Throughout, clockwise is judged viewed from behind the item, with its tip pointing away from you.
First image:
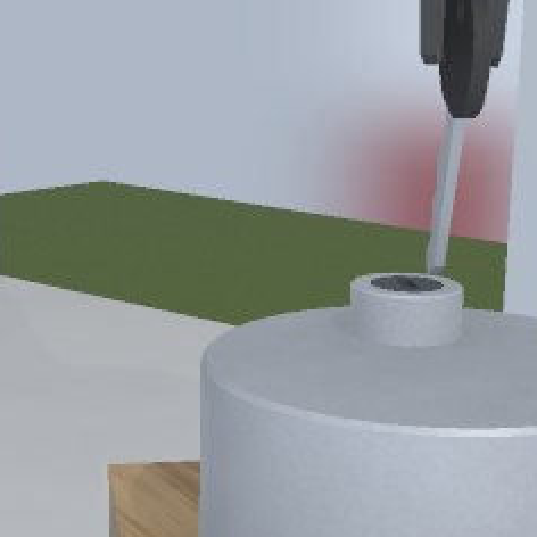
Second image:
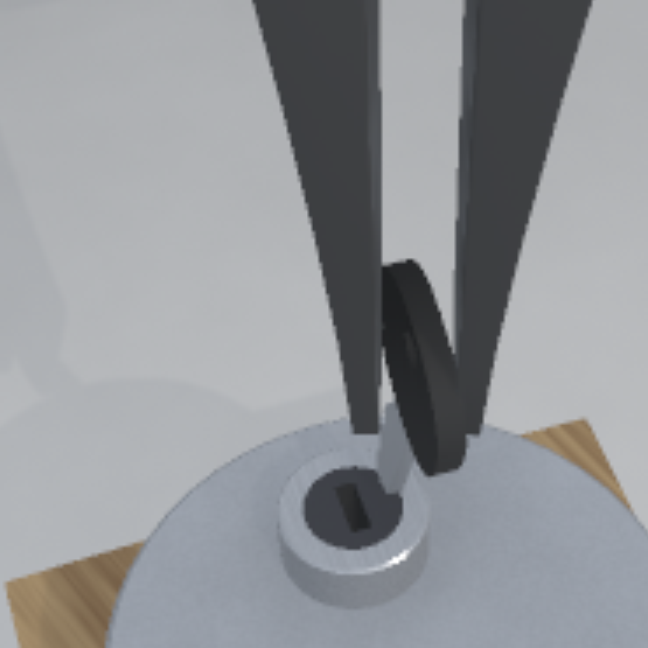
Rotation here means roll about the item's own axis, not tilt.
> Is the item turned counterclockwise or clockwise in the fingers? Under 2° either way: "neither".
Counterclockwise
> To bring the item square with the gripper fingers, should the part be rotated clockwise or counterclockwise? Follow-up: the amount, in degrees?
16° clockwise
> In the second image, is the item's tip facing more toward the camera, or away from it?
Away
